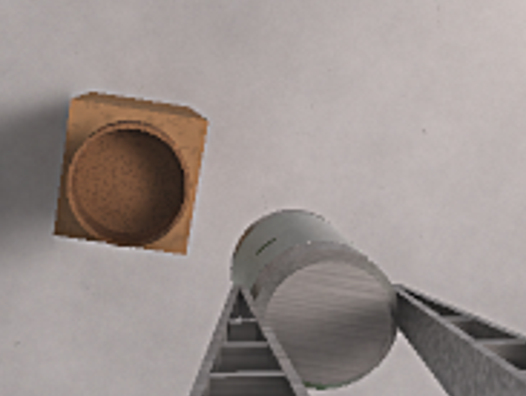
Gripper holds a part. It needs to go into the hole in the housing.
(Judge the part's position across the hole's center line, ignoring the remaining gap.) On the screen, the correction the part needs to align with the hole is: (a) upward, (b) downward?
(a) upward
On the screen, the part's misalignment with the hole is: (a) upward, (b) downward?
(b) downward
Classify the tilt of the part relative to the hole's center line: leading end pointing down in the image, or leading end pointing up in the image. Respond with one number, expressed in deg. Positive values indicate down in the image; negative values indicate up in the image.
-1
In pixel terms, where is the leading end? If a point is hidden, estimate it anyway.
x=288, y=266
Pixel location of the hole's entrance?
x=128, y=186
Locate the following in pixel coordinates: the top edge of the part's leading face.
x=291, y=216
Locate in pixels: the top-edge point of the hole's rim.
x=128, y=128
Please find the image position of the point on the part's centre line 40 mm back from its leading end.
x=320, y=313
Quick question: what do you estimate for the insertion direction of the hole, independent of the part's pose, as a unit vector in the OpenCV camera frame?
[0.00, -0.26, 0.96]
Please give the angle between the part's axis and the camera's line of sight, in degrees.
16 deg
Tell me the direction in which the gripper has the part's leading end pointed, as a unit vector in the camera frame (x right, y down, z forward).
[0.00, -0.29, 0.96]
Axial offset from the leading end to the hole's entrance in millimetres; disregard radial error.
Hard to tell from nearly end-on: about 33 to 58 mm. A side view would help.
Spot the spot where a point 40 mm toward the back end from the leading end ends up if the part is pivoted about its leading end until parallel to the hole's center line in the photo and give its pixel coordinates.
x=321, y=308
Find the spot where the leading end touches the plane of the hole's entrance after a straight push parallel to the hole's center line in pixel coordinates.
x=266, y=237
